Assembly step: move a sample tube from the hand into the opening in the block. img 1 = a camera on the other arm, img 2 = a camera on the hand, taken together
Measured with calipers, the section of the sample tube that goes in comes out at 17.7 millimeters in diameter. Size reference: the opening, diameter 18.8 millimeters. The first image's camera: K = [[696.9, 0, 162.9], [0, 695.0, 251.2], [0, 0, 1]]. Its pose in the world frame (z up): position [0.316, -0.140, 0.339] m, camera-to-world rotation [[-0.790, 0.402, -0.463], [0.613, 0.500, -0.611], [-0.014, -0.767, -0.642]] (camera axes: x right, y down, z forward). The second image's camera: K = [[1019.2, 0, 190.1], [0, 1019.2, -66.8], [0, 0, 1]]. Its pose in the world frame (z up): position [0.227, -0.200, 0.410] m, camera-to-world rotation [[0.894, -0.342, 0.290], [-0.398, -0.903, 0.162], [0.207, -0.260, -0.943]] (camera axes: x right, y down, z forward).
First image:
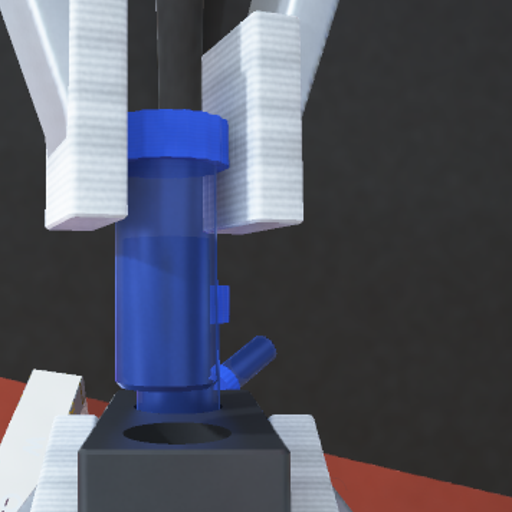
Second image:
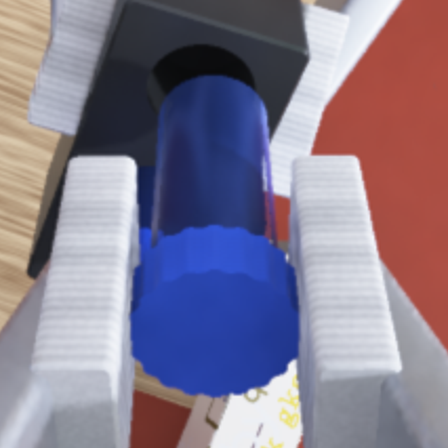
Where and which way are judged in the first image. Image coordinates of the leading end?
(166, 385)
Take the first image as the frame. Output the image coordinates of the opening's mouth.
(177, 432)
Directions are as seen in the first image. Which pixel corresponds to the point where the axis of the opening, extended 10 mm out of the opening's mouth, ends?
(176, 374)
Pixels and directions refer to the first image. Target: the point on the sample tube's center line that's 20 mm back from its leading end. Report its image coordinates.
(166, 269)
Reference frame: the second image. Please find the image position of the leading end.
(212, 117)
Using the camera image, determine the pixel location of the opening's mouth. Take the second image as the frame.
(201, 90)
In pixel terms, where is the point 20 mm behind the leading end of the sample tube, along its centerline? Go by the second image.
(213, 198)
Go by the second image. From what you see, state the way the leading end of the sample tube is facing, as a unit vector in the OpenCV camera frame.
[0.01, -0.44, 0.90]
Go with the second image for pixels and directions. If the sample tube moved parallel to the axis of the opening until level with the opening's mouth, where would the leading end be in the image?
(212, 88)
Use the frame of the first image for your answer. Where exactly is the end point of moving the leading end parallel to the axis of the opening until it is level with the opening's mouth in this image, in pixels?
(167, 433)
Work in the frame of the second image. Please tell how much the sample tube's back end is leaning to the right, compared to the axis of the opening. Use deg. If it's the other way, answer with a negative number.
0
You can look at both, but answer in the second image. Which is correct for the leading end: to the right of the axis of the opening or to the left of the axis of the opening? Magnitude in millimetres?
2 mm right
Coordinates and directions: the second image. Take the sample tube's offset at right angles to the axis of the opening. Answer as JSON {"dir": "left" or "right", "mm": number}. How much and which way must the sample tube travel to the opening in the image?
{"dir": "left", "mm": 2}
